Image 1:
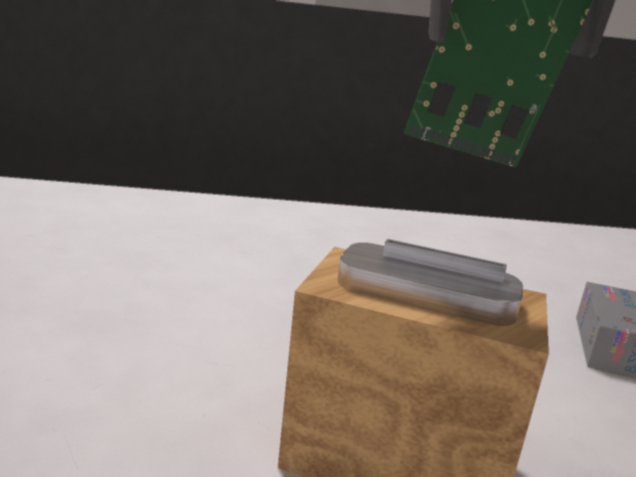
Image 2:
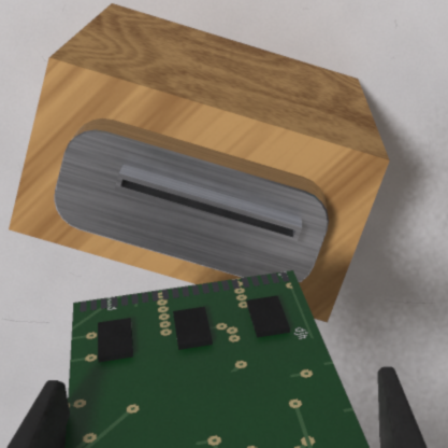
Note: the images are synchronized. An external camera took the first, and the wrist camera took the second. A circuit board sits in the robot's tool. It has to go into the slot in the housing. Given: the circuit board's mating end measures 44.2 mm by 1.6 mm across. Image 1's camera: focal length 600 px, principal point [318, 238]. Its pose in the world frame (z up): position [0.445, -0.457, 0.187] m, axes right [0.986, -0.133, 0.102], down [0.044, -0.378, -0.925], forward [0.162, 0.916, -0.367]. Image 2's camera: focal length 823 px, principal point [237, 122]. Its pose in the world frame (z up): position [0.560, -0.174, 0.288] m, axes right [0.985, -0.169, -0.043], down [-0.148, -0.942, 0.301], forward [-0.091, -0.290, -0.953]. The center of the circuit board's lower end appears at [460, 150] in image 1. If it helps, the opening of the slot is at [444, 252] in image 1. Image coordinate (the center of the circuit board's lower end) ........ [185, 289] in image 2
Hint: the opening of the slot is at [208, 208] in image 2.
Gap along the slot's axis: 40.6 mm
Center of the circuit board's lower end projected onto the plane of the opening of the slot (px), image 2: [202, 207]
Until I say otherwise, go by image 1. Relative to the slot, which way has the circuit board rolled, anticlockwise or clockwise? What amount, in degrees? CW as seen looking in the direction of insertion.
21° anticlockwise
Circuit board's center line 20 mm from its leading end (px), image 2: [196, 348]
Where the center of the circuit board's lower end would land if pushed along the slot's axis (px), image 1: [440, 252]
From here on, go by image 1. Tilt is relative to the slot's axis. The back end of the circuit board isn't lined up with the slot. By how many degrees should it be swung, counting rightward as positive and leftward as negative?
-12°
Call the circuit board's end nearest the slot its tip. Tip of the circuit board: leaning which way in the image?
Left
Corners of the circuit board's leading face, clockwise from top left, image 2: [74, 301], [291, 269], [291, 276], [76, 308]
